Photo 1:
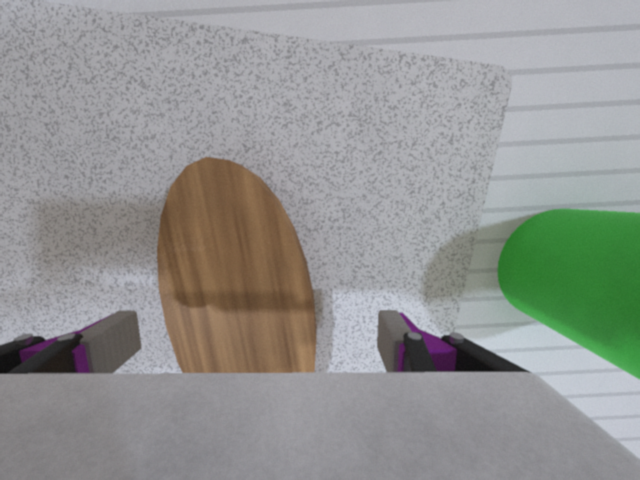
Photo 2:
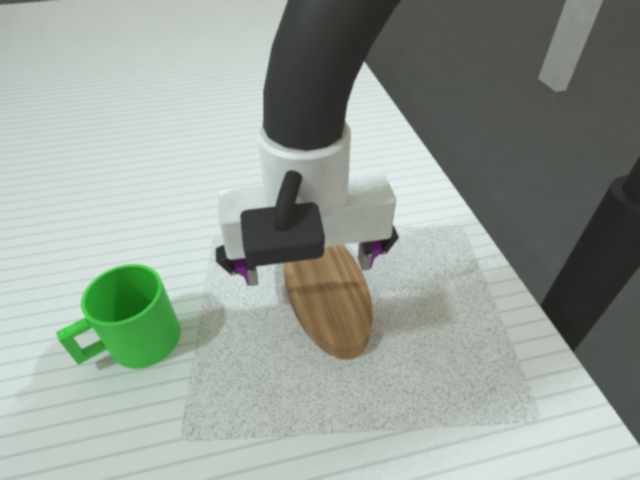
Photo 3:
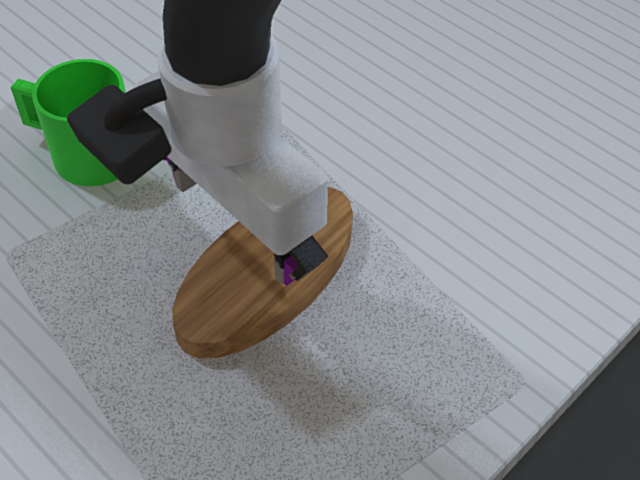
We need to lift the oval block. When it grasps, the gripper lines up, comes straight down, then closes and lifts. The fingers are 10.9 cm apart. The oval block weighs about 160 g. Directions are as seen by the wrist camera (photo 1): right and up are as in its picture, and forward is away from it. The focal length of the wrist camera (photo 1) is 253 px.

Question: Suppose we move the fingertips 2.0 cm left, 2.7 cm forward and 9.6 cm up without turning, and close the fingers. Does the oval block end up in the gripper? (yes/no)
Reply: no

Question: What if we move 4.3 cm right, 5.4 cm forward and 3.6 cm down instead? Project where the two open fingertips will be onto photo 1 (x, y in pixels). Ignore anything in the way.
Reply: [261, 354] and [423, 354]
